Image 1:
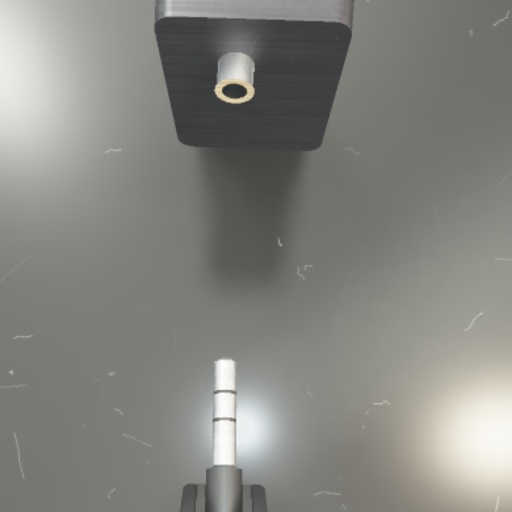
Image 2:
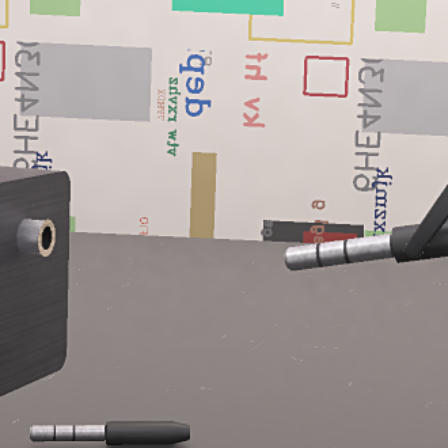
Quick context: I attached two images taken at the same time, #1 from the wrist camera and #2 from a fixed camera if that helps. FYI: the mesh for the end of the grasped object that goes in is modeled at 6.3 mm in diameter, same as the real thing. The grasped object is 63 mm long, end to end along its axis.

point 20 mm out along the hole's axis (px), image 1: (230, 170)
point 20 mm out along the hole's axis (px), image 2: (112, 244)
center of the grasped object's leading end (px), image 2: (286, 259)
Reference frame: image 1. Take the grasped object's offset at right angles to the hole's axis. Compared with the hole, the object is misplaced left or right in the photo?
Right
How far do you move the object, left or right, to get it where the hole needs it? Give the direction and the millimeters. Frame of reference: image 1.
1 mm left
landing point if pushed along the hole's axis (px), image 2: (48, 237)
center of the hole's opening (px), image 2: (46, 238)
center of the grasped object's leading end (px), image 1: (225, 360)
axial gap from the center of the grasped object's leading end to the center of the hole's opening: 70 mm
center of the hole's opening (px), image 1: (234, 91)
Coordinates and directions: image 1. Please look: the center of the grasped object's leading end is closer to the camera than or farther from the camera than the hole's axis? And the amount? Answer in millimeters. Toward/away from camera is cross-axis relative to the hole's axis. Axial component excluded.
0 mm
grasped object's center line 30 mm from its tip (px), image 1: (224, 469)
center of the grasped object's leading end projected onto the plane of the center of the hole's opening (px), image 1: (239, 91)
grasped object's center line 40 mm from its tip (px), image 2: (433, 240)
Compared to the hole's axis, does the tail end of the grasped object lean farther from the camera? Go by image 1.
no
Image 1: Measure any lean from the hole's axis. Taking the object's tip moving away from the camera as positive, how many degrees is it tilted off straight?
12°
